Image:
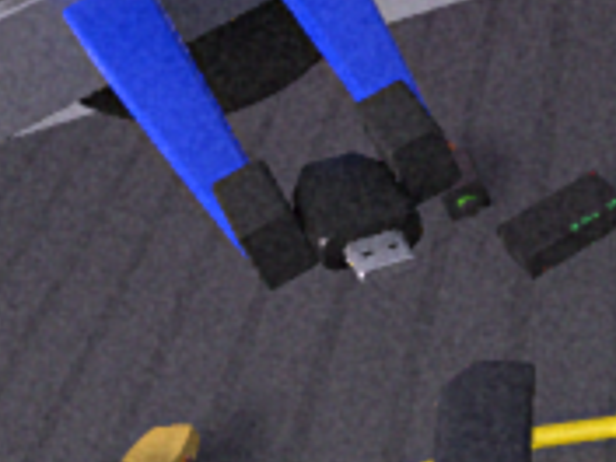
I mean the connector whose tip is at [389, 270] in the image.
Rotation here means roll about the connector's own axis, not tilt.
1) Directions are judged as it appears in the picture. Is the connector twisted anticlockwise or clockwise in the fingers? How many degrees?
16° clockwise
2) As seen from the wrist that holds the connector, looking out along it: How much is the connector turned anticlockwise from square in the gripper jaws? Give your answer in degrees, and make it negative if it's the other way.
16
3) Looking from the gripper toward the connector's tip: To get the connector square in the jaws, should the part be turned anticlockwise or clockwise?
clockwise
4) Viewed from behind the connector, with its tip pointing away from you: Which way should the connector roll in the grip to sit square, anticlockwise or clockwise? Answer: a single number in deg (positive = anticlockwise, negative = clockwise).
-16
